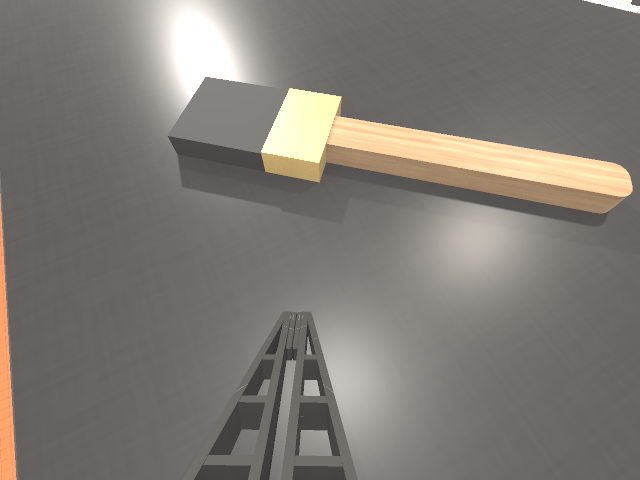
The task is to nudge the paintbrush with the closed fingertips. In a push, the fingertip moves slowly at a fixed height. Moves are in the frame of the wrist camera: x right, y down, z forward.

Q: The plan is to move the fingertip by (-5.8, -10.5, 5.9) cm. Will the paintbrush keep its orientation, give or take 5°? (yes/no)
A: no
